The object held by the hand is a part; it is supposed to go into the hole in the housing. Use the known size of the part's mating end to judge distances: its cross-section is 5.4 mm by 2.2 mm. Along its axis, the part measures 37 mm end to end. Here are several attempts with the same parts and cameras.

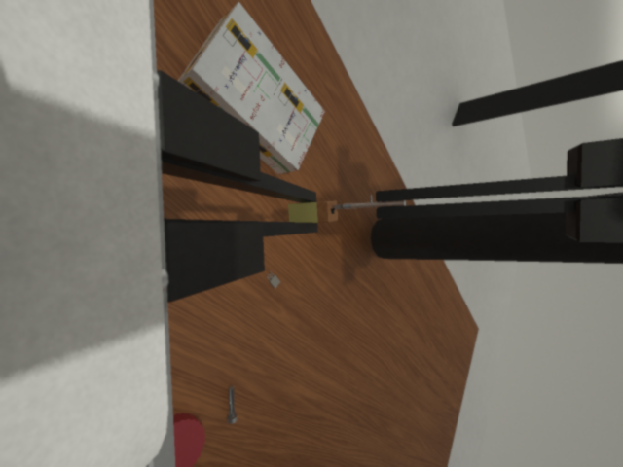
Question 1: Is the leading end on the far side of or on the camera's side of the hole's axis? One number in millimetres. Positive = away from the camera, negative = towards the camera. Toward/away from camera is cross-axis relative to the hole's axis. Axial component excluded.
-1.1
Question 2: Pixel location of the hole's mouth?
(332, 211)
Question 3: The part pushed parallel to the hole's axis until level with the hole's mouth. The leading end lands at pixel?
(331, 207)

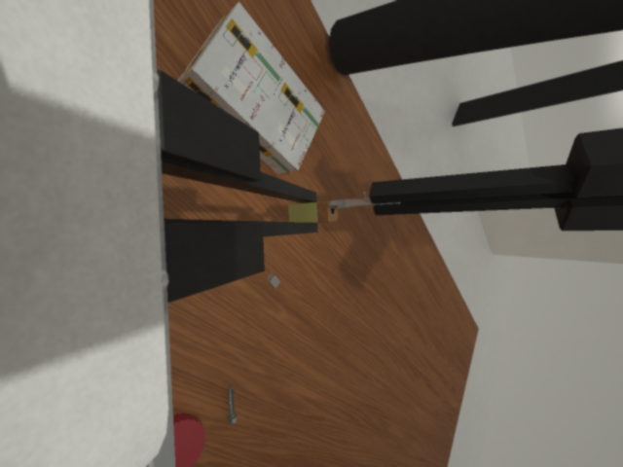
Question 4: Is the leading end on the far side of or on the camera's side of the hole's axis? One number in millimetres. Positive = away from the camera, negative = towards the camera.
-5.3
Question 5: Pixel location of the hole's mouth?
(332, 211)
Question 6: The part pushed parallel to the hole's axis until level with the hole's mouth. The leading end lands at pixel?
(328, 205)

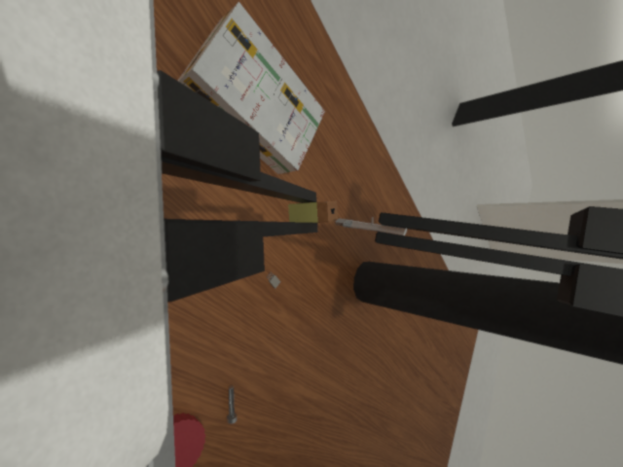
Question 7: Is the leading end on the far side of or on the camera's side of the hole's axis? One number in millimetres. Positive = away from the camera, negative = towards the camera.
-2.6
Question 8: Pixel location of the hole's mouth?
(332, 211)
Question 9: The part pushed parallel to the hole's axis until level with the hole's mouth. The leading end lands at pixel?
(331, 222)

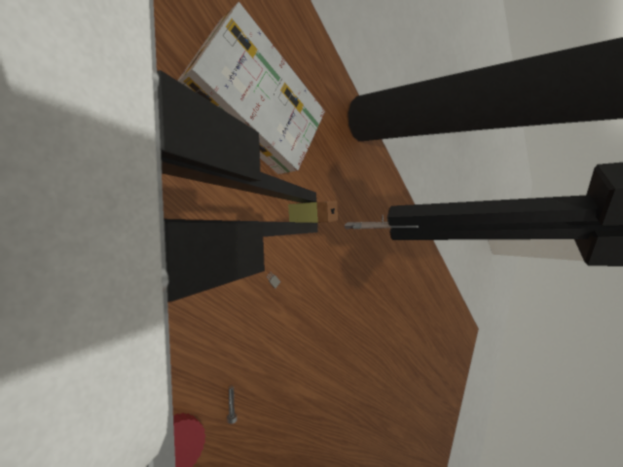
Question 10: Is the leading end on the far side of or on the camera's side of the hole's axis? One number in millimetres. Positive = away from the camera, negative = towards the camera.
-3.1
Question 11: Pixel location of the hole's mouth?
(332, 211)
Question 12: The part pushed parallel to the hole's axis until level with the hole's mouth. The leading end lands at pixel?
(331, 226)

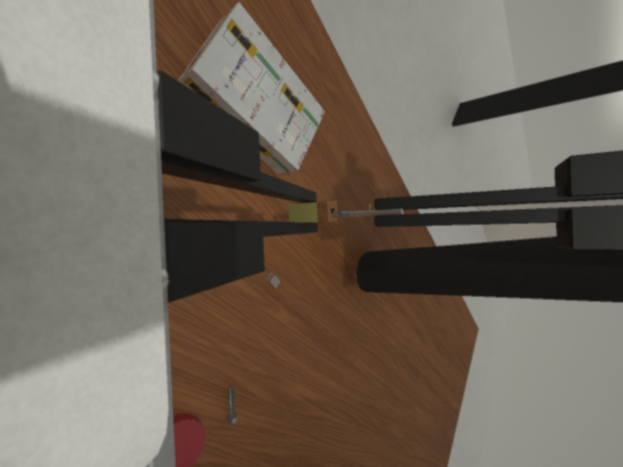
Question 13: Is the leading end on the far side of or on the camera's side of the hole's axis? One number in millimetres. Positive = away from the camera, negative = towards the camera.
+0.1
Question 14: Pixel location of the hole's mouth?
(332, 211)
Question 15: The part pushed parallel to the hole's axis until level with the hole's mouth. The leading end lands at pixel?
(333, 215)

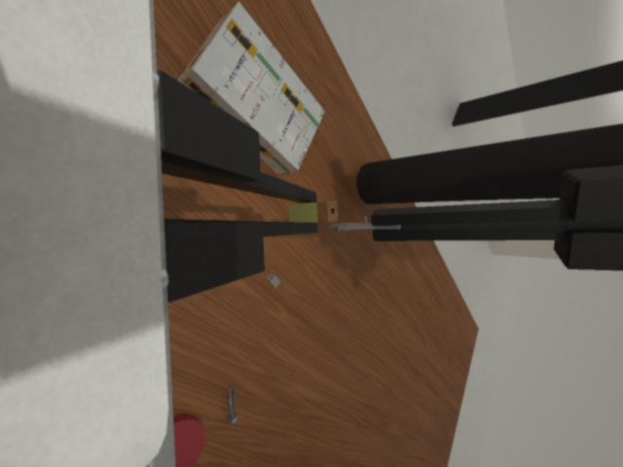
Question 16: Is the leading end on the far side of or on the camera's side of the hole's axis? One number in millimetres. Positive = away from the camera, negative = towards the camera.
-3.5
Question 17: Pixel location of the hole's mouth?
(332, 211)
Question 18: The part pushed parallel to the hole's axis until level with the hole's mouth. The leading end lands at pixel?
(331, 227)

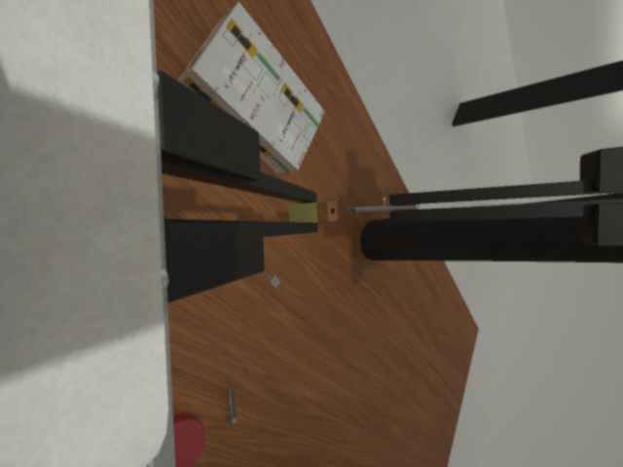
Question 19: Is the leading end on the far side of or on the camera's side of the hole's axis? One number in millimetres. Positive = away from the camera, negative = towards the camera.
0.0
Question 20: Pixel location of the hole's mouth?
(332, 211)
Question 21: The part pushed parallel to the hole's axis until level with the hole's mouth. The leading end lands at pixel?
(332, 211)

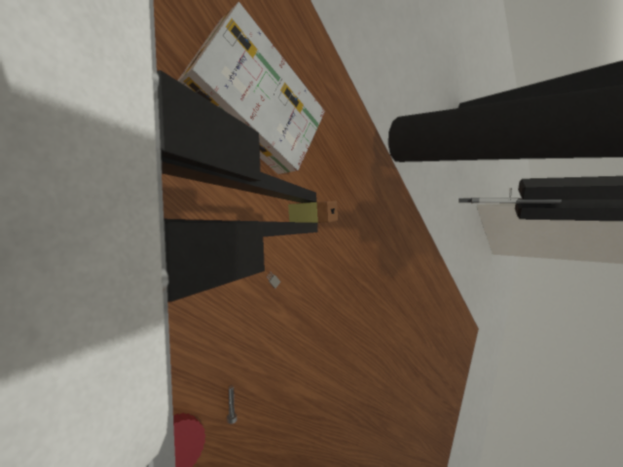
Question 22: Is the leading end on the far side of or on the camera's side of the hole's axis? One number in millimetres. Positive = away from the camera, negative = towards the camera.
-0.6
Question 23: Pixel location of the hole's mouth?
(332, 211)
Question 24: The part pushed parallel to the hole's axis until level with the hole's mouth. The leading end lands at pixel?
(332, 207)
